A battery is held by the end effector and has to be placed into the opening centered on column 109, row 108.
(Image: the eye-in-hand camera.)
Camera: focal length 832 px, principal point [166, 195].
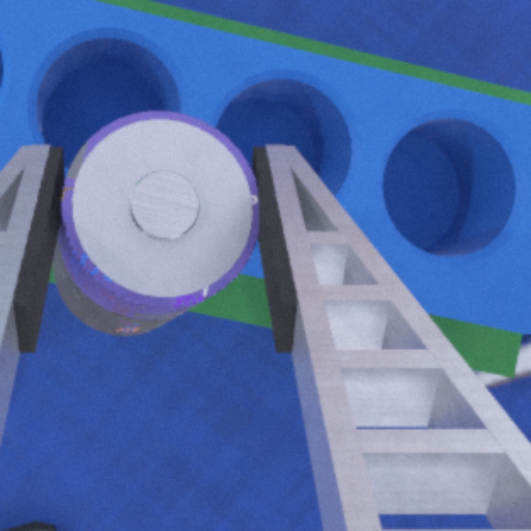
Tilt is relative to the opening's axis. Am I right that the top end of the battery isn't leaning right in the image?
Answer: No
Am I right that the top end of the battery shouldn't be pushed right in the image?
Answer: Yes
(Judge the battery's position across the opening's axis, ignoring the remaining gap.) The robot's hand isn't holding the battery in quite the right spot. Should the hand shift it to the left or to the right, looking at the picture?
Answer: It should shift it to the left.
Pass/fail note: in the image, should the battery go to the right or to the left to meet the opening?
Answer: To the left
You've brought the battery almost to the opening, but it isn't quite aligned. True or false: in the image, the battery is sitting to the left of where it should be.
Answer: False
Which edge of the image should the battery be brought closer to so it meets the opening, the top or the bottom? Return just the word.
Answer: top
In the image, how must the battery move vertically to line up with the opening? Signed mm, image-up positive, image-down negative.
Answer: +37 mm
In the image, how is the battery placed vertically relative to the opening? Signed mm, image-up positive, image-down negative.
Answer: -37 mm
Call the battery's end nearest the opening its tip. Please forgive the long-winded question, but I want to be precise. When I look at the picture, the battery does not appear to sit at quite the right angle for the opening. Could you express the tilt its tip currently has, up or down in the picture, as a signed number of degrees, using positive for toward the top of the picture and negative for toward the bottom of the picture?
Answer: -11°
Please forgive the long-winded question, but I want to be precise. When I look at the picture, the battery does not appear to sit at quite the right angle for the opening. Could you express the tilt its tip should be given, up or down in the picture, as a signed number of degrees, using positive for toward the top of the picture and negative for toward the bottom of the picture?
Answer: +11°
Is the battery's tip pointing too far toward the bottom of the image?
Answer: Yes
